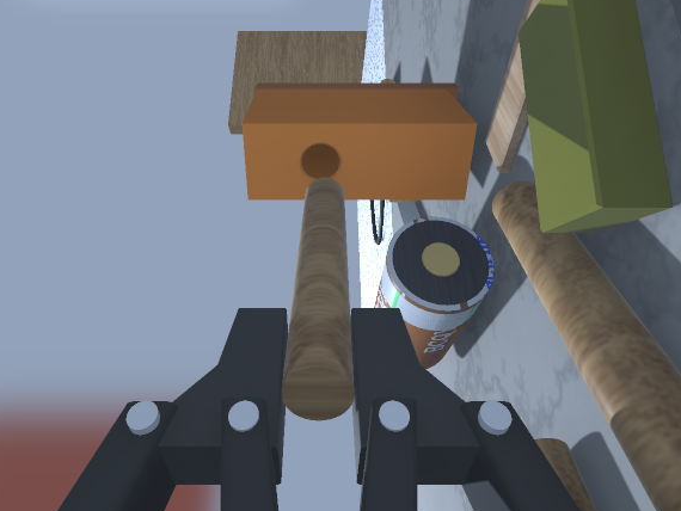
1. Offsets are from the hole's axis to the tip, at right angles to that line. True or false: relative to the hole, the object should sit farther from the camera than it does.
False
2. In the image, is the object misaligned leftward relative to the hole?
No
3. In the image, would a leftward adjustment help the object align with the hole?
Yes
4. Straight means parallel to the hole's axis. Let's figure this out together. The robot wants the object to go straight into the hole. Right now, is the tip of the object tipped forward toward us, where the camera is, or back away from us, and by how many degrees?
Back away from us, 2.0 degrees.
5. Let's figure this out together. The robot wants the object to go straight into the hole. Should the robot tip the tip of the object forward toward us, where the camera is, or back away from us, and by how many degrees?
Forward toward us, 2.0 degrees.
